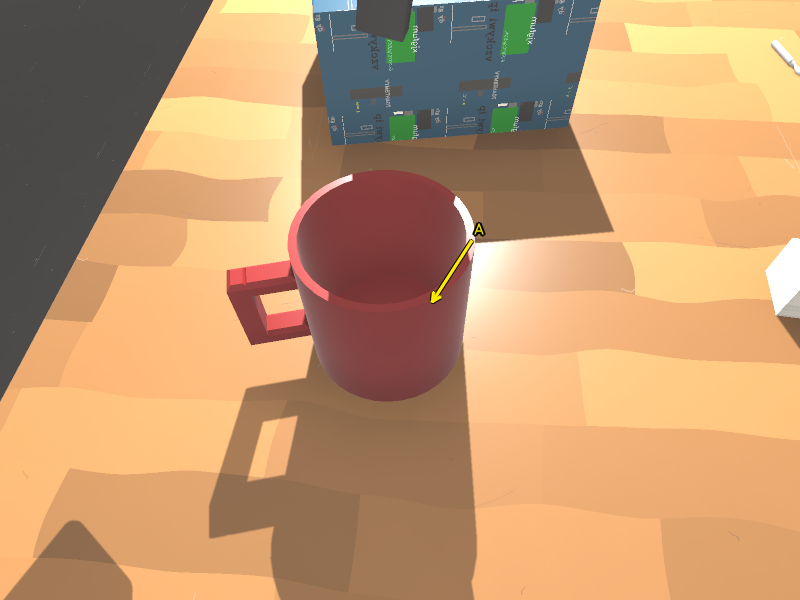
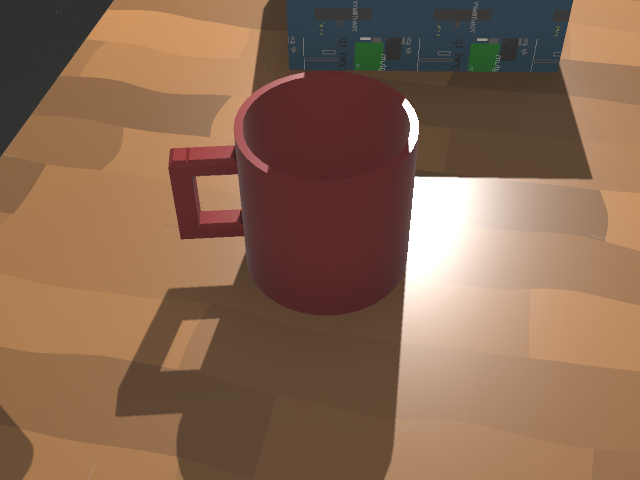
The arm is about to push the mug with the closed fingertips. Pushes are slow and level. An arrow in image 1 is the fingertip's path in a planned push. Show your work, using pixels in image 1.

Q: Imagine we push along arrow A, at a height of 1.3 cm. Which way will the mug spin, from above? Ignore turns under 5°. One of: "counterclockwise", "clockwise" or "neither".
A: Center of mass: (373, 299)
Path: (471, 241) to (432, 301)
Looking along the push, its line passes 1.9 cm left of the center of mass.
Pushing on the left turns it clockwise.
Answer: clockwise
